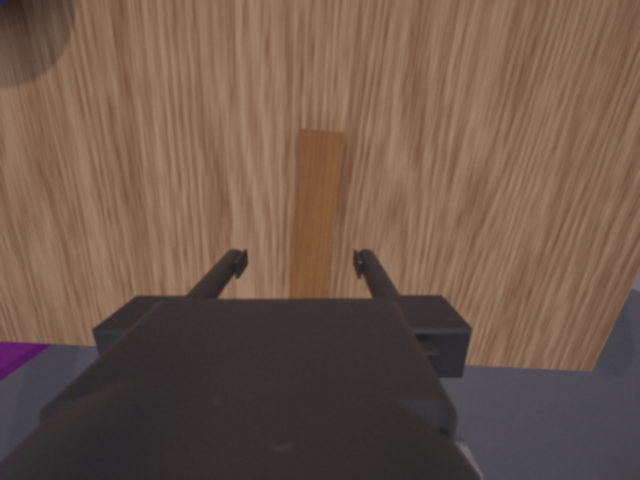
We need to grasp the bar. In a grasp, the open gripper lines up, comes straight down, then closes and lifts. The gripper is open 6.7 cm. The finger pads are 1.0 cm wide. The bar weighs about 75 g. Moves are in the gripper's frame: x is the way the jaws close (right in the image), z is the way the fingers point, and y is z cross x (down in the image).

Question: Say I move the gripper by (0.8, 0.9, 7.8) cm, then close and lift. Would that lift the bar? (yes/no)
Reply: no

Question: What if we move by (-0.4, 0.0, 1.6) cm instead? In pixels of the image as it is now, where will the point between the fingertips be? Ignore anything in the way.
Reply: (296, 248)

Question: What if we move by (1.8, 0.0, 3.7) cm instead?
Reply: (326, 239)
